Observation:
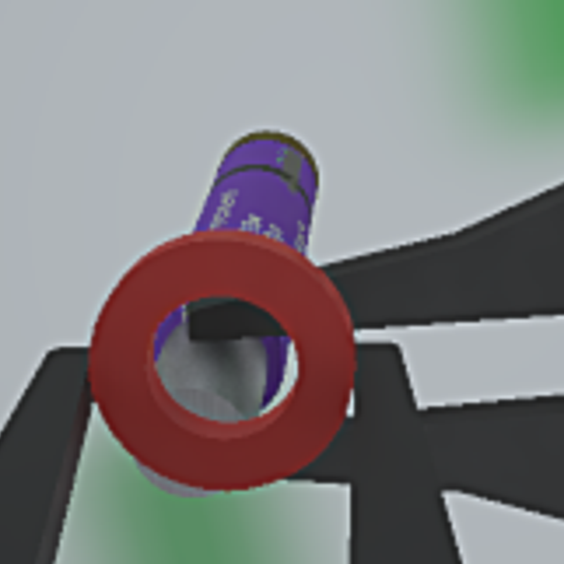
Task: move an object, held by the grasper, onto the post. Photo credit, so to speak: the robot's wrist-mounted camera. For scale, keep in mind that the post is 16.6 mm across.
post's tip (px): (191, 444)
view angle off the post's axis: 29.1°
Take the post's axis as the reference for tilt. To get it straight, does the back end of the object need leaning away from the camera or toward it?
Away from the camera
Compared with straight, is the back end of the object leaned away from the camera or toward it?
Toward the camera
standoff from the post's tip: 20.2 mm
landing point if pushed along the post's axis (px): (245, 289)
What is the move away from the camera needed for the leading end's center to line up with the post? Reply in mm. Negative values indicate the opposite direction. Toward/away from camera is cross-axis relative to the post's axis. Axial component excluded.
24.0
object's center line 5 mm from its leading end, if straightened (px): (222, 371)
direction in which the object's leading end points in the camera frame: [-0.02, -0.23, 0.97]
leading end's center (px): (227, 353)
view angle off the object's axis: 20.7°
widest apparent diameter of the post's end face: 122 px
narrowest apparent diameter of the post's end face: 108 px
